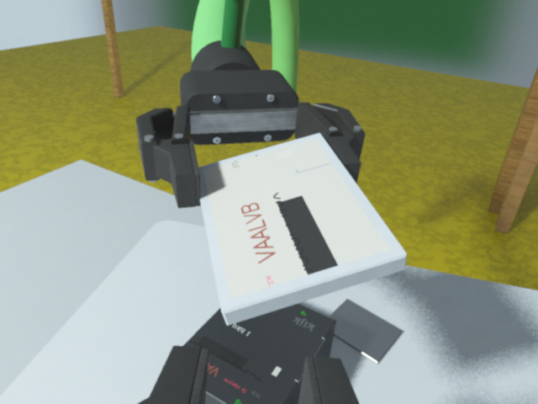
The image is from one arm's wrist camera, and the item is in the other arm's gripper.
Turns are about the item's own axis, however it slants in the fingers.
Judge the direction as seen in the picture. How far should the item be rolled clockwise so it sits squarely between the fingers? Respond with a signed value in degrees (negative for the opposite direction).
14

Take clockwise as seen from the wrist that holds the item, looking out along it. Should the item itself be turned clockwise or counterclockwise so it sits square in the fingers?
Counterclockwise

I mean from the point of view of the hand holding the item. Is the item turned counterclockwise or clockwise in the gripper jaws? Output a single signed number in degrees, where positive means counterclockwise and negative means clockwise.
-14

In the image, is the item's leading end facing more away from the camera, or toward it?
Toward
